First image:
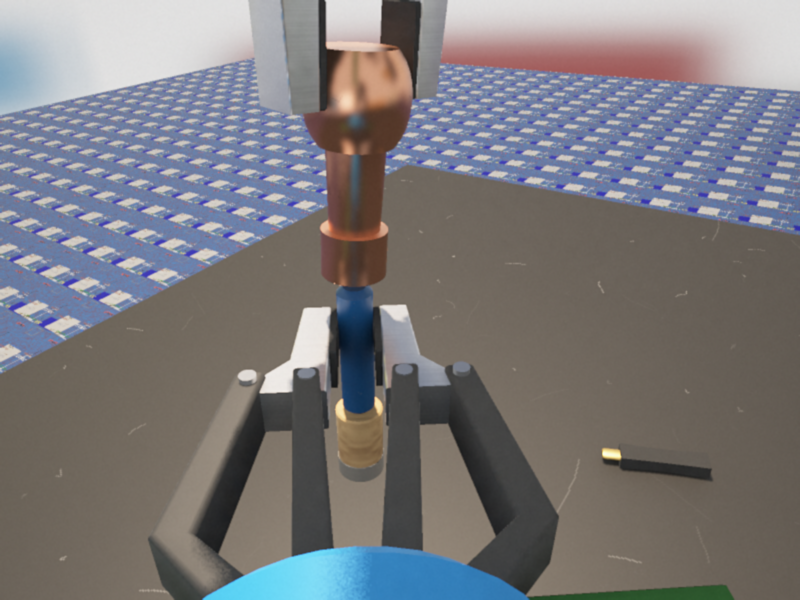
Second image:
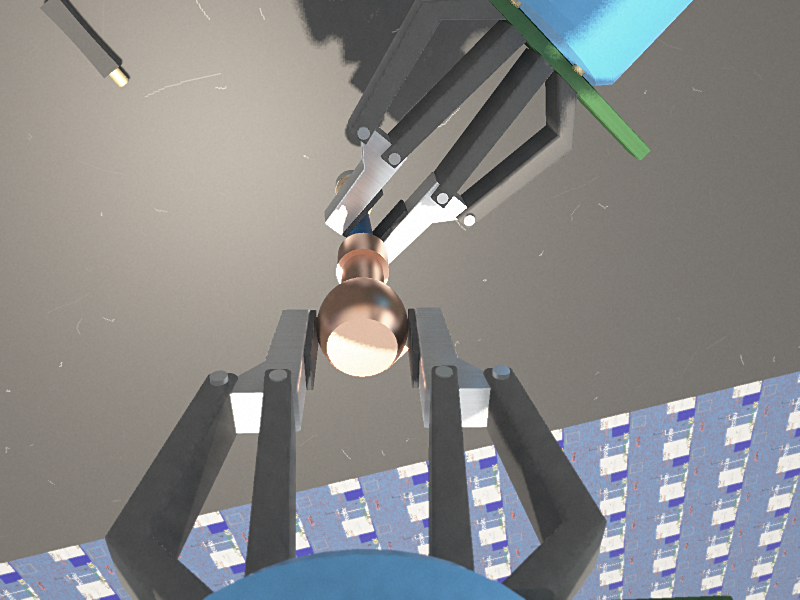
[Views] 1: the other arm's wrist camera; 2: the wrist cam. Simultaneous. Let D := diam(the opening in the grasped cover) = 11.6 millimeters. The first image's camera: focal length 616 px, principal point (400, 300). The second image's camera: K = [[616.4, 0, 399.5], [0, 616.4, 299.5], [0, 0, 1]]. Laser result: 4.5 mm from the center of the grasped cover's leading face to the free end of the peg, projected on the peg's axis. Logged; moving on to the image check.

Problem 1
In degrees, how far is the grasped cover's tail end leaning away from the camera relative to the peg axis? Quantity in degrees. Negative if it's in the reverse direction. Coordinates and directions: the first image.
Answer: 3
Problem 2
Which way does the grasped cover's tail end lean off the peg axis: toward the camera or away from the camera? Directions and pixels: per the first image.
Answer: away
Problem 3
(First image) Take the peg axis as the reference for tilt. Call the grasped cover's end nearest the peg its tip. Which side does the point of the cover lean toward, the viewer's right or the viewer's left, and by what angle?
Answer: The viewer's left, 3°
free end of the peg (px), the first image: (354, 285)
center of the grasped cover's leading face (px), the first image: (353, 272)
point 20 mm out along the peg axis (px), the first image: (351, 224)
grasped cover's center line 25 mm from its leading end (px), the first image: (355, 191)
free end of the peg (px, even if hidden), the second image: (361, 250)
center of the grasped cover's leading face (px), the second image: (362, 255)
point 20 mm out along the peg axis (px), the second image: (365, 274)
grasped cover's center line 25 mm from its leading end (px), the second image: (362, 286)
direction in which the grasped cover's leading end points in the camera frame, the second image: [-0.05, -0.51, 0.86]
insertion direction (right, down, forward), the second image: [-0.12, -0.50, 0.86]
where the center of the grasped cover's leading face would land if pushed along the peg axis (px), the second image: (362, 250)
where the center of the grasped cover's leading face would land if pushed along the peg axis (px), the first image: (354, 286)
